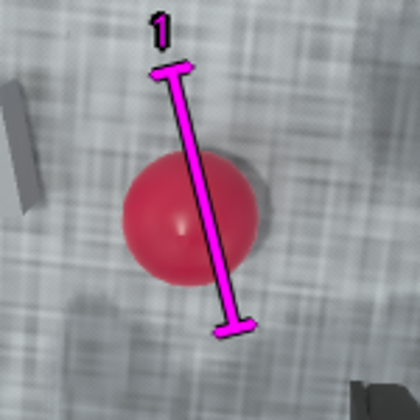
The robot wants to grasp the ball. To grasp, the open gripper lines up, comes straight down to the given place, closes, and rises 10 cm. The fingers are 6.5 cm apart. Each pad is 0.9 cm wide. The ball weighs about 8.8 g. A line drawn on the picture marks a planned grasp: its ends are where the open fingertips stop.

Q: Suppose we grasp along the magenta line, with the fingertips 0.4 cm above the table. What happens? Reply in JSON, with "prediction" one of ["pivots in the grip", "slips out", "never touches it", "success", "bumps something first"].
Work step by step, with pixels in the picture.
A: Open fingertips: [171, 71] and [234, 328]
Way in: clear.
The fingers overlap it by 2.7 cm from their tips.
Width at the pads: 2.9 cm
Once gripped, the pads press on it head-on.
Weight: about 8.8 g
Center of mass: [190, 217], 0.2 cm horizontally from the middle of where it's gripped
The pads can hold that.
Answer: {"prediction": "success"}
